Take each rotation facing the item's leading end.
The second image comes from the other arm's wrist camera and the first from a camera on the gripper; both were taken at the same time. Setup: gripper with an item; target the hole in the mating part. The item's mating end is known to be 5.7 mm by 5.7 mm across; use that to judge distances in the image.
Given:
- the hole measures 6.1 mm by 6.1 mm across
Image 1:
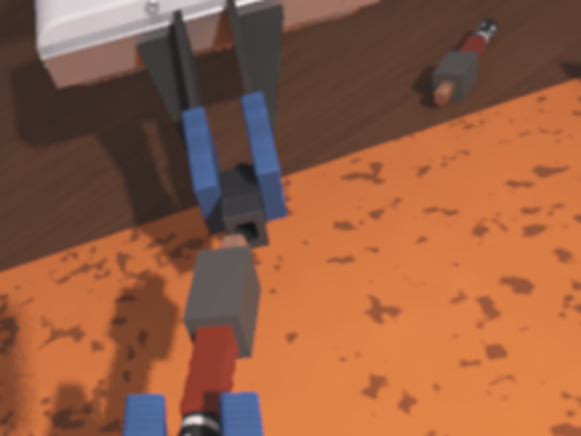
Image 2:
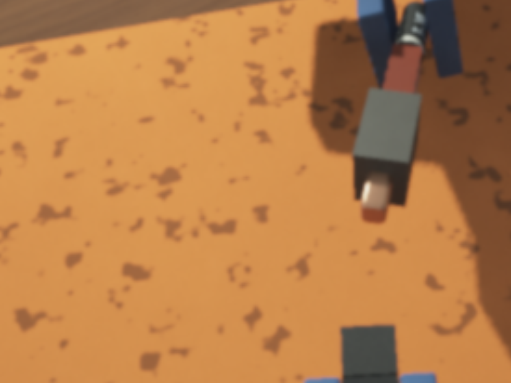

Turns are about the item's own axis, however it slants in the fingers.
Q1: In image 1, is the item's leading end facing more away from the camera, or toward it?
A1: away
